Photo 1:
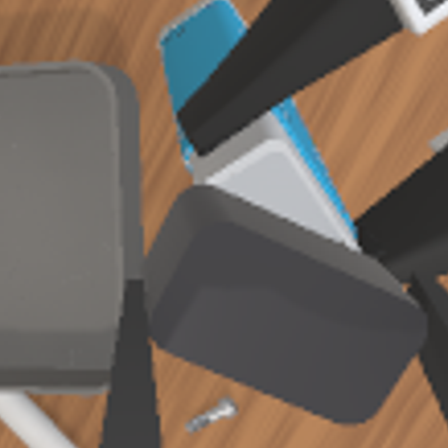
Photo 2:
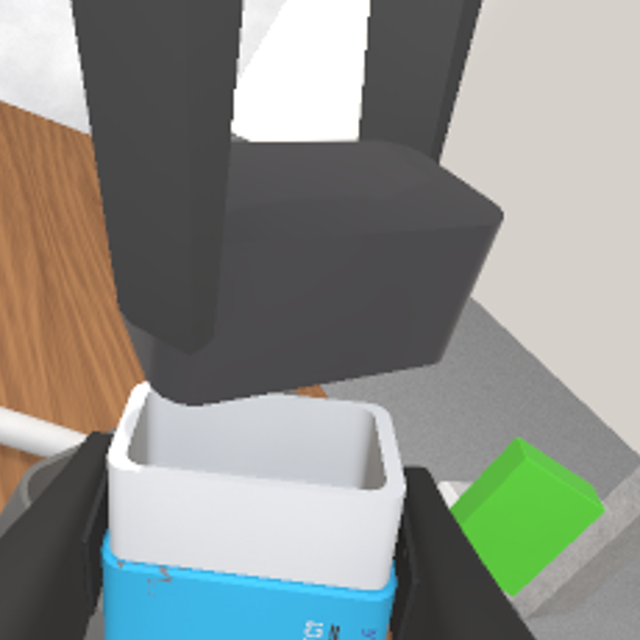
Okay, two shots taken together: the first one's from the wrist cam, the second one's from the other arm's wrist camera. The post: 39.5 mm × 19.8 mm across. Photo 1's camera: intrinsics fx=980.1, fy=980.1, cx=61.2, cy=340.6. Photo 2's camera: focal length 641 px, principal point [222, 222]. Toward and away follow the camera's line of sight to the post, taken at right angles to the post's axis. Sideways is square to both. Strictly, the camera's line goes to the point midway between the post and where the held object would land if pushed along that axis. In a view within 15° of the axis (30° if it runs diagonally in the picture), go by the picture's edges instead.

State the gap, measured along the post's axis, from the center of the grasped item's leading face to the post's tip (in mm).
14.5
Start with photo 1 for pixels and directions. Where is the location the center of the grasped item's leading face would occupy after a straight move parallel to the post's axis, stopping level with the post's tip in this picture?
[250, 242]
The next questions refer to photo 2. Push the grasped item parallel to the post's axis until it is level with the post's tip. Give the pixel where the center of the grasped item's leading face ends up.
[275, 407]
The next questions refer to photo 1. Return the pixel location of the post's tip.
[285, 234]
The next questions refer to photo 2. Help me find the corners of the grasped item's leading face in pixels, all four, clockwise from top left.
[109, 286], [365, 262], [461, 361], [158, 415]
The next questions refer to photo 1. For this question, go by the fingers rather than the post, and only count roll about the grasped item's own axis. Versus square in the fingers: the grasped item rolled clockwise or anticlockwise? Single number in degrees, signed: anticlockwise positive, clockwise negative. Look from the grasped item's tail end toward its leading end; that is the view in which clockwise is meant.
-26
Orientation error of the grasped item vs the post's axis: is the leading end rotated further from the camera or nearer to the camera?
further
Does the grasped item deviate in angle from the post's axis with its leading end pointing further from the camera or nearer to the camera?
further
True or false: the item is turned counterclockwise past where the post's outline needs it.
True
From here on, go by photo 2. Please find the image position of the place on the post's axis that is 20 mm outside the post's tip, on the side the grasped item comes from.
[266, 309]
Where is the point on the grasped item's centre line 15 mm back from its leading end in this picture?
[306, 234]
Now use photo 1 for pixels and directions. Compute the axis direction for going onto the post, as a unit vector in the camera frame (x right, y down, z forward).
[0.01, -0.57, 0.82]
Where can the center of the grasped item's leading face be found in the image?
[262, 280]
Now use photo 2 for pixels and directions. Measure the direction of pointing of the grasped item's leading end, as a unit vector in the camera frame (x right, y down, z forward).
[-0.16, 0.86, 0.48]
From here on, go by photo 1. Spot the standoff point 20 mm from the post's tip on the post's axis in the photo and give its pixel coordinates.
[304, 287]
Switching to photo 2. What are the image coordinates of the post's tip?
[257, 433]
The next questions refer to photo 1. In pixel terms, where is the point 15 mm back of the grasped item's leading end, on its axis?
[279, 310]
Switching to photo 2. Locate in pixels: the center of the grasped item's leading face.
[283, 323]
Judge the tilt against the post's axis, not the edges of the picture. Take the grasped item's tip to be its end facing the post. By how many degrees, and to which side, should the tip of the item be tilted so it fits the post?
8° to the right
